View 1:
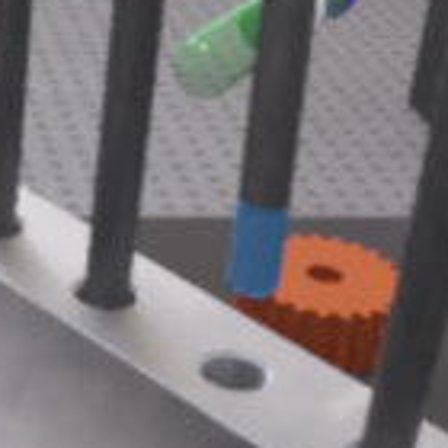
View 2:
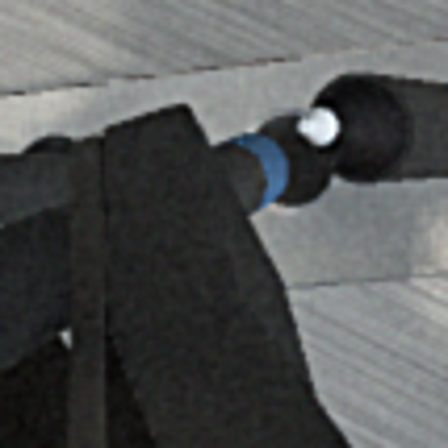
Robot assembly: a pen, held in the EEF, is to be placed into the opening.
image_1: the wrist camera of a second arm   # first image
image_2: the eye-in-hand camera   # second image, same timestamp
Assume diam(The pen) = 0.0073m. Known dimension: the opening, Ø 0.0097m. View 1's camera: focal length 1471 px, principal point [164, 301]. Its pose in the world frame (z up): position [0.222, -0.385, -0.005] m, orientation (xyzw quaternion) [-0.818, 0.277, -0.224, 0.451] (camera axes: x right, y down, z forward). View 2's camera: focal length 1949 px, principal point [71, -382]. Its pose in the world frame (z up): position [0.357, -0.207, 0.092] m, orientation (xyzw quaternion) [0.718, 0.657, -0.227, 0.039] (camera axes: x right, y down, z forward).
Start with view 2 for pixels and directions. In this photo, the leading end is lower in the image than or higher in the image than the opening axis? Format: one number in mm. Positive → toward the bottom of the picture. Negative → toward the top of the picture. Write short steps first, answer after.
Leading end at [252, 169], opening at [288, 160]
Gap along the axis ≈ 13.1 mm
Pushed straight in, it lands at [288, 168]
Its miss has a component of 7.8 px toward the bottom of the picture
Scale that way ≈ 9.71 px/mm
Offset = 7.8 / 9.71 = 0.8 mm
Final answer: +0.8

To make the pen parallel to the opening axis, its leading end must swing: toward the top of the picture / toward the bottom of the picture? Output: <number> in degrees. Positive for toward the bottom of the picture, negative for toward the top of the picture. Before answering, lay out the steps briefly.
Leading end at [252, 169]
50 mm back along its center line: [138, 226]
If it were straight, that would be at [62, 178]
The difference has a component of 51.2 px toward the bottom of the picture
At about 13.53 px/mm, that's 51.2 / 13.53 = 3.8 mm
Its tail end leans asin(3.8 / 50) = 4° that way, so its leading end points toward the top of the picture
Final answer: +4

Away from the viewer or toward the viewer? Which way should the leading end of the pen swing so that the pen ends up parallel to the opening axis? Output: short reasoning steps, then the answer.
Leading end at [252, 169]
50 mm back along its center line: [138, 226]
If it were straight, that would be at [62, 178]
The difference has a component of 71.7 px toward the viewer
At about 12.17 px/mm, that's 71.7 / 12.17 = 5.9 mm
Its tail end leans asin(5.9 / 50) = 7° that way, so its leading end points away from the viewer
Final answer: Toward
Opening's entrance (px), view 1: [235, 370]
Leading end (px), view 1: [252, 290]
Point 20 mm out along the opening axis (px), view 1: [255, 247]
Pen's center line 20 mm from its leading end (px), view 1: [270, 151]
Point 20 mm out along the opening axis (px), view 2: [231, 162]
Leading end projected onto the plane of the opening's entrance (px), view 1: [239, 369]
